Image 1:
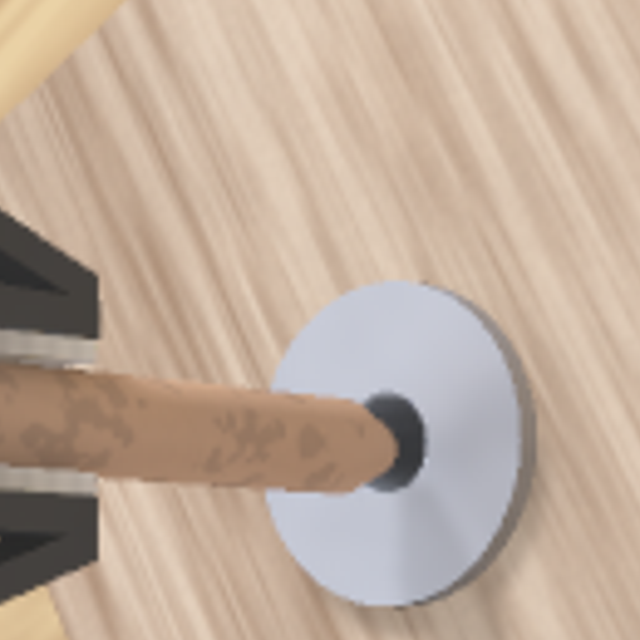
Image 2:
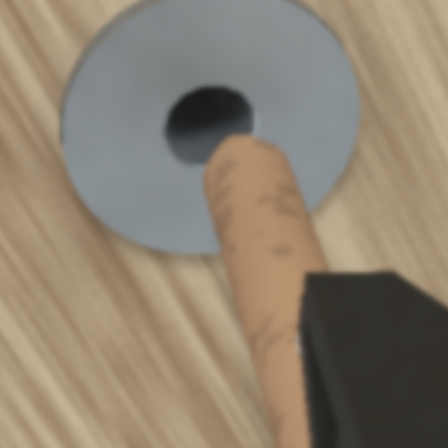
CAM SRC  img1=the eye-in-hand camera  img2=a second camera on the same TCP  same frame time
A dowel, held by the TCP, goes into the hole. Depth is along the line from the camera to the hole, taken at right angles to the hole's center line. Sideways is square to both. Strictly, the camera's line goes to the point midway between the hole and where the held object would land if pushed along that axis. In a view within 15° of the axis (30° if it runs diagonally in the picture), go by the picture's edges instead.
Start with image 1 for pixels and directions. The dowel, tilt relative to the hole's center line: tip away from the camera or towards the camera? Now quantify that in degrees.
Towards, 1°
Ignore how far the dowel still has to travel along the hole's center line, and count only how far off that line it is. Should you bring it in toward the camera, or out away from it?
Out away from it
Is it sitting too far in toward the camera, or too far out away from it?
Too far in toward the camera
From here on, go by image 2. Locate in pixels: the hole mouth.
[210, 127]
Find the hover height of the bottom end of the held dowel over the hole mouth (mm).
2.8 mm
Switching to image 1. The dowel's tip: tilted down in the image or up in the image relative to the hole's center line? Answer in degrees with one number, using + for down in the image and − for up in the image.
0
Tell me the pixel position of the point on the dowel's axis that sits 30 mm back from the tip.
[27, 419]
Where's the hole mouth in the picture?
[385, 443]
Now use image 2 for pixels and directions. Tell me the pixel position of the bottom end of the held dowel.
[238, 153]
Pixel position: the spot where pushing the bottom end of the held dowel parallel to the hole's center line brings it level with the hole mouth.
[231, 134]
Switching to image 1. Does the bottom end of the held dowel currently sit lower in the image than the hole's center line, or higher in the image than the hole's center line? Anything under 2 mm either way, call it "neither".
neither
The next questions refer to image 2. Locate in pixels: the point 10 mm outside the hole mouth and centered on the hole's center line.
[235, 199]
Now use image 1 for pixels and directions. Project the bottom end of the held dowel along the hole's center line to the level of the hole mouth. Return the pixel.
[404, 451]
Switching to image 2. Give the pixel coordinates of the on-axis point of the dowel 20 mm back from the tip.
[291, 312]
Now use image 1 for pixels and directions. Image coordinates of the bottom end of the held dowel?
[376, 449]
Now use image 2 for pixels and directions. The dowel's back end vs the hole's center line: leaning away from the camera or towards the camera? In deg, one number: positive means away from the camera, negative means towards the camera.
-1
